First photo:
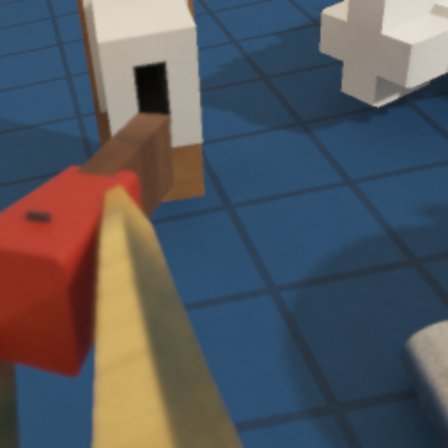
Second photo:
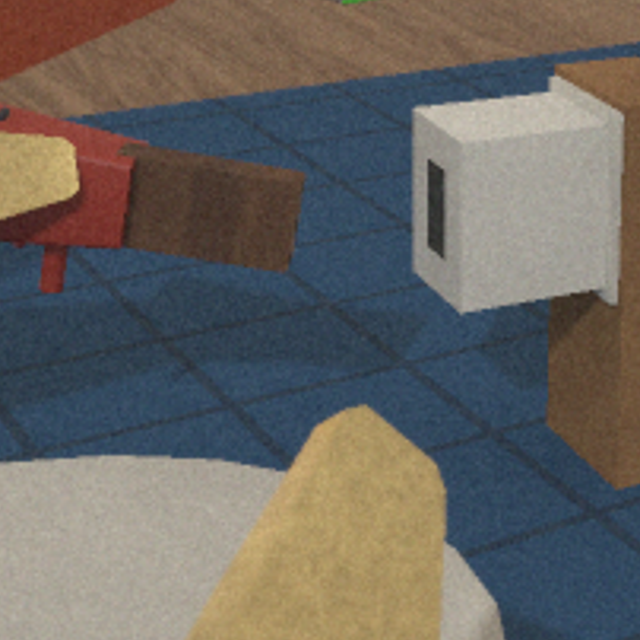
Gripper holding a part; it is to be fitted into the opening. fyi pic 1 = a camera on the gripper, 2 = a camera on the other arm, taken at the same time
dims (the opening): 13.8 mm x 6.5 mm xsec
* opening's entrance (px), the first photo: (152, 95)
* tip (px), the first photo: (156, 148)
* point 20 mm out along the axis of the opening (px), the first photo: (166, 147)
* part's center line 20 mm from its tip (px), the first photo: (111, 200)
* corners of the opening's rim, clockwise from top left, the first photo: (132, 66), (166, 60), (171, 122), (140, 127)
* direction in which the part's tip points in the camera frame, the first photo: [0.46, -0.46, 0.76]
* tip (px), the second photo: (296, 222)
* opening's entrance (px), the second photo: (436, 209)
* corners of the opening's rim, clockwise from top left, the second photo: (427, 158), (444, 171), (444, 260), (427, 246)
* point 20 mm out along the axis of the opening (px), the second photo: (302, 228)
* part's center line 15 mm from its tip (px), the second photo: (188, 204)
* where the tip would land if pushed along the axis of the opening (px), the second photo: (431, 203)
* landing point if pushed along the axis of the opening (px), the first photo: (144, 94)

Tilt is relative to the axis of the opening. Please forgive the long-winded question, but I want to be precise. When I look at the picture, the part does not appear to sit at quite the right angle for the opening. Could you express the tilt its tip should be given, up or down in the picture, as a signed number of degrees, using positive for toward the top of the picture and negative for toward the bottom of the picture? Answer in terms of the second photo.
+18.1°

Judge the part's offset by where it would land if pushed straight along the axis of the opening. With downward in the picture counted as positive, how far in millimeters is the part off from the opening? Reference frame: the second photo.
-1 mm

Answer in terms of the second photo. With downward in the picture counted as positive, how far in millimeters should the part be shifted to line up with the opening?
+1 mm

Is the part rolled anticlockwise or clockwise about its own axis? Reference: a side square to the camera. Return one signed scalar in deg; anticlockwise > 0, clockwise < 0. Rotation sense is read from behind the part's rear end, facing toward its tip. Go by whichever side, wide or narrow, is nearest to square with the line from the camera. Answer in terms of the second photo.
-19.9

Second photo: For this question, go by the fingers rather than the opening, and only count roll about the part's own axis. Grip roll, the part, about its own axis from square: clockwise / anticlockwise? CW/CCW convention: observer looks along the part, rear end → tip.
clockwise

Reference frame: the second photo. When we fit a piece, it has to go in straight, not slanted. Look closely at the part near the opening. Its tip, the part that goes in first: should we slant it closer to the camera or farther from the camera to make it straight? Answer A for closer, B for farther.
B

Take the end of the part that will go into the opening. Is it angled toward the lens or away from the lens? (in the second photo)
Toward the lens

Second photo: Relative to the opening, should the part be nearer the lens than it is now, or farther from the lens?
Nearer
